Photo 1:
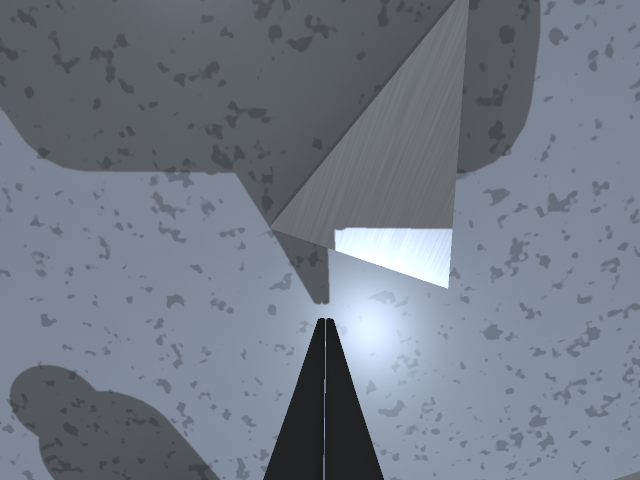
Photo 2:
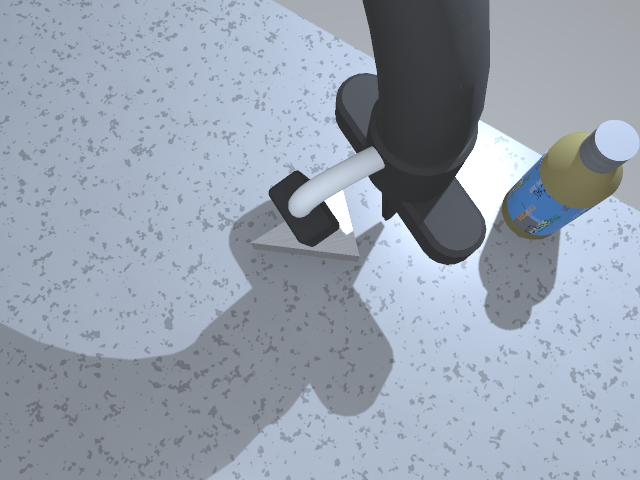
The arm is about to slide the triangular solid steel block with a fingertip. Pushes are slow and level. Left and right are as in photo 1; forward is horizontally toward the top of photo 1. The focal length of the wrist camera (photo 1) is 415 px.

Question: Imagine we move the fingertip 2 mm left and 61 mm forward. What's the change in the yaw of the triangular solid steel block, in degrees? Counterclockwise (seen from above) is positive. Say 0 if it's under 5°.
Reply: -34

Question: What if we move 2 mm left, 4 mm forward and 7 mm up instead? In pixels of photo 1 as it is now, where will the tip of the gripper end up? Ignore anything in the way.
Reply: (321, 322)
